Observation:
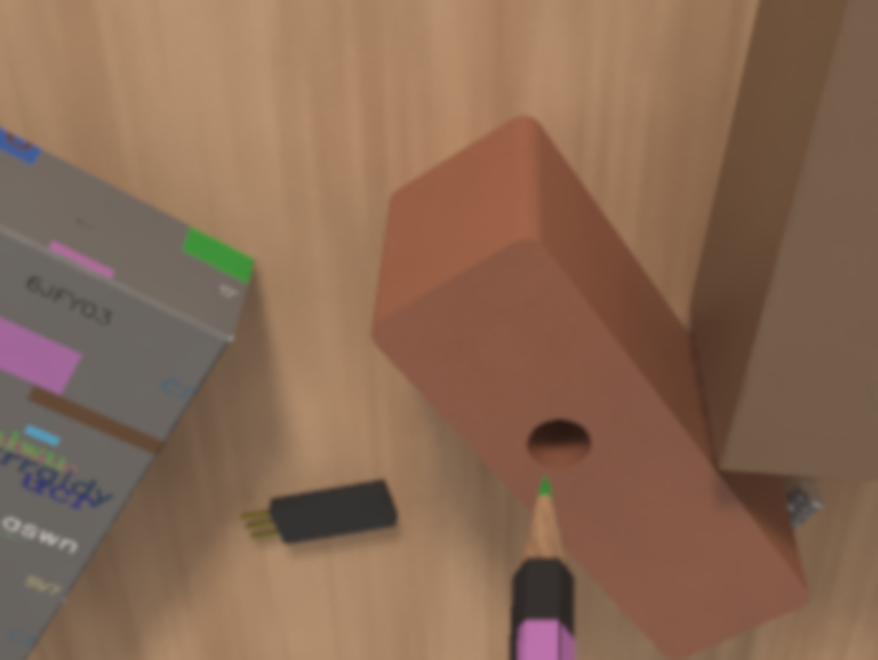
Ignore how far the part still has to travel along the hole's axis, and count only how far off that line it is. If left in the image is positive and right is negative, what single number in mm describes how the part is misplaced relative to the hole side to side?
+2 mm
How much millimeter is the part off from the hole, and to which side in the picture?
2 mm to the left
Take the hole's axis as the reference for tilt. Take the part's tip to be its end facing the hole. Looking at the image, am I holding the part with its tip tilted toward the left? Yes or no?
No
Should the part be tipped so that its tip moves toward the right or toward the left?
Its tip should move toward the left.
